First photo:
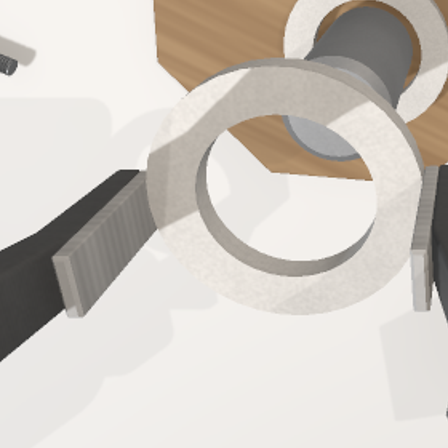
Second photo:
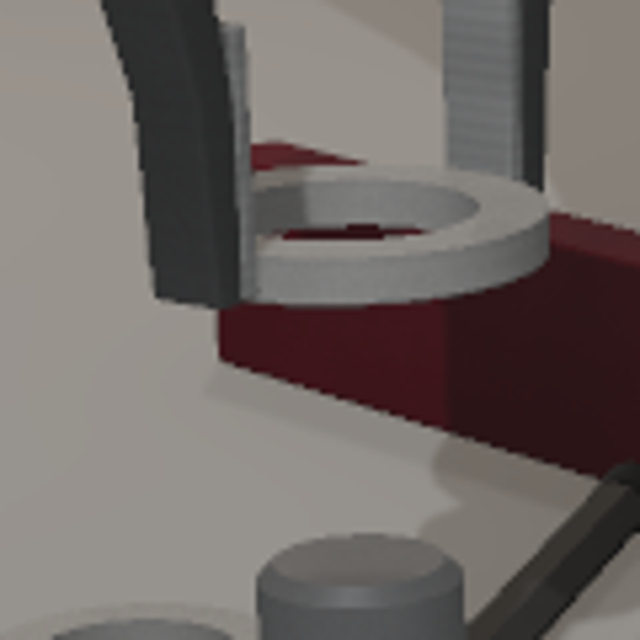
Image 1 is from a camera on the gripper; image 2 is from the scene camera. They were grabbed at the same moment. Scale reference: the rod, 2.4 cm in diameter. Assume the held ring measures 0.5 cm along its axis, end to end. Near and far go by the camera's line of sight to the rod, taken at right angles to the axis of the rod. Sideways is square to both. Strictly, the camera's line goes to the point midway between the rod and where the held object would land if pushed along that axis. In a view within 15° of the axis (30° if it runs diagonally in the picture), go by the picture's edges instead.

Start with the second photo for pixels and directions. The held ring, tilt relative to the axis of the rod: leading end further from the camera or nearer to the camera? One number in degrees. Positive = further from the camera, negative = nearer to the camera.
0

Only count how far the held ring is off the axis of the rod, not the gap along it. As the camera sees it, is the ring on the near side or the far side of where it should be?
the near side
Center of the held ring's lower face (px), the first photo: [294, 185]
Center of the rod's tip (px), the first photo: [335, 113]
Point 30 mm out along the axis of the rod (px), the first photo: [304, 169]
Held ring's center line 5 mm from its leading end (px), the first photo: [287, 198]
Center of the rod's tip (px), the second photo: [359, 559]
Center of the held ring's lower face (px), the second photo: [349, 256]
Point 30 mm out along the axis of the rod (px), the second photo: [350, 303]
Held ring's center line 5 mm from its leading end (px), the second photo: [347, 211]
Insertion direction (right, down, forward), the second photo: [0.02, 0.91, 0.41]
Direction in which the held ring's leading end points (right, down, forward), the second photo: [0.02, 0.91, 0.41]
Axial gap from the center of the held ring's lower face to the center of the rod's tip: 35.6 mm
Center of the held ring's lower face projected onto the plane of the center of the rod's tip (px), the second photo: [359, 562]
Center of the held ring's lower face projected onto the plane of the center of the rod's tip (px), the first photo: [332, 115]
